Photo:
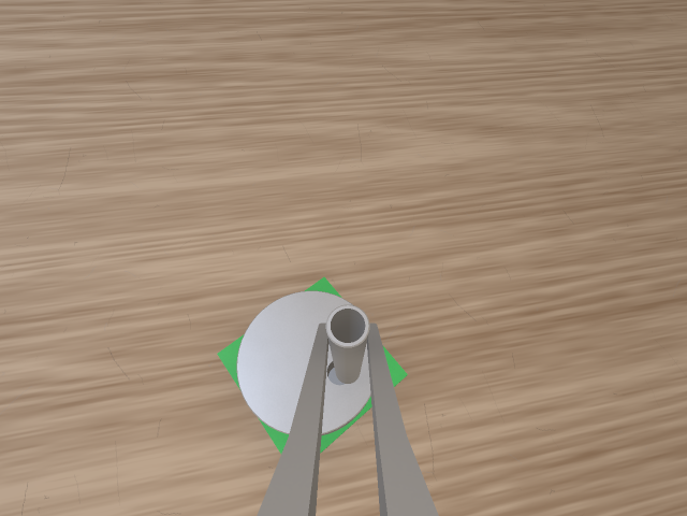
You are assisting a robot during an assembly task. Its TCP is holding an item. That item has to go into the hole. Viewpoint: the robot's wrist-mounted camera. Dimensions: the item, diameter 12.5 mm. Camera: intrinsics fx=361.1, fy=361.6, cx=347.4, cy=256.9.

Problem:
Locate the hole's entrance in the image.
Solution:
(339, 371)

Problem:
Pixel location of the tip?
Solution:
(347, 370)

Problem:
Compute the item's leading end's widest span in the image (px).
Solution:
26 px

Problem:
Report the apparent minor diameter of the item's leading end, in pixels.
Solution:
24 px

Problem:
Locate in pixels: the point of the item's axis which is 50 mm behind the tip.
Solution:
(347, 351)

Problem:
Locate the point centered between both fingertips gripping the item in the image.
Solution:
(347, 327)

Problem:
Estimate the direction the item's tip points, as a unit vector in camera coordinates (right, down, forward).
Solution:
[0.00, 0.43, 0.90]

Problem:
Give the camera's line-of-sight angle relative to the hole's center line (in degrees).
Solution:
10 degrees

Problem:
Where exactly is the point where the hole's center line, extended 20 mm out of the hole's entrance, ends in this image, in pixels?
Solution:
(339, 363)

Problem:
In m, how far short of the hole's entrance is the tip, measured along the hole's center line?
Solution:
Can't tell exactly from nearly end-on: roughly 0.0000 to 0.0040 m. A side view would settle it.

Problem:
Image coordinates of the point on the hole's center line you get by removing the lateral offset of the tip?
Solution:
(339, 371)

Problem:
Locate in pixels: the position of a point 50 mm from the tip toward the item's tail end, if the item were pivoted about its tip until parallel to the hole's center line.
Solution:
(349, 347)

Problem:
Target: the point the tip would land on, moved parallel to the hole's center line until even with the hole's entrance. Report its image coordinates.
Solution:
(347, 371)

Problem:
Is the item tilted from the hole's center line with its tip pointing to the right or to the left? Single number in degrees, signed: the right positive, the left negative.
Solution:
1

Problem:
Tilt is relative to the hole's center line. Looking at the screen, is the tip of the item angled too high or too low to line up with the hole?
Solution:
Too high

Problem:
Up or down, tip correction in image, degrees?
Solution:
Down 2°

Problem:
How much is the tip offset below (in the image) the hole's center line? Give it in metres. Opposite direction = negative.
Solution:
-0.0004
